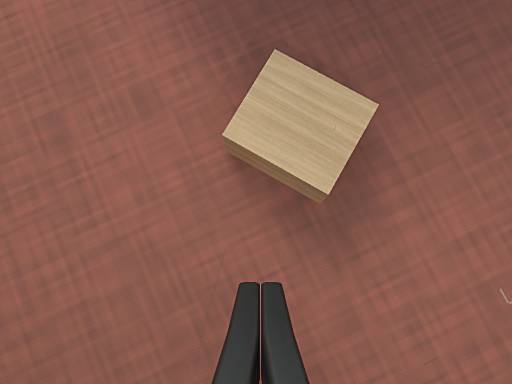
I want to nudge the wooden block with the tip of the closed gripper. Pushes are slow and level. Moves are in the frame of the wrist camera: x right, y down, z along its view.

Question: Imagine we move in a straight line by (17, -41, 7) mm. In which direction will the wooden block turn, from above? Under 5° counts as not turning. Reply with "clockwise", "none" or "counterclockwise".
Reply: counterclockwise

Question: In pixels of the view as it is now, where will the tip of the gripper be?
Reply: (321, 150)

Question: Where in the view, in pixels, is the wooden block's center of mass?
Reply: (298, 129)
